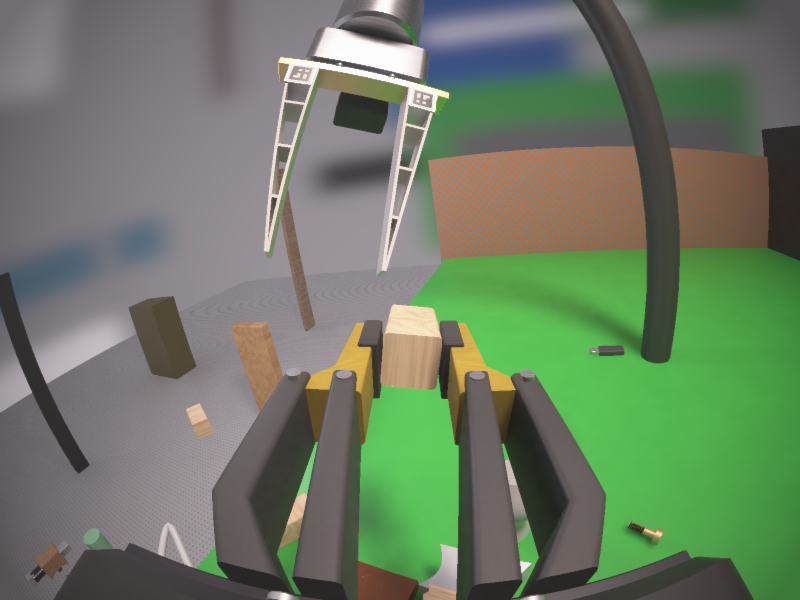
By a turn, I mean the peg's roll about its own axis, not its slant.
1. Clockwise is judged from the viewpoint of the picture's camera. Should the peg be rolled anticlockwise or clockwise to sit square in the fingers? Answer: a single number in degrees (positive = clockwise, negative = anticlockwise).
-5

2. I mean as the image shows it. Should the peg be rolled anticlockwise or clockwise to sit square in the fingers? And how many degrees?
Anticlockwise, 5°

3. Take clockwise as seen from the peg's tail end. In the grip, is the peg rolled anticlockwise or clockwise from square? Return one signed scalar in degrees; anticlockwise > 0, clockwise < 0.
-5
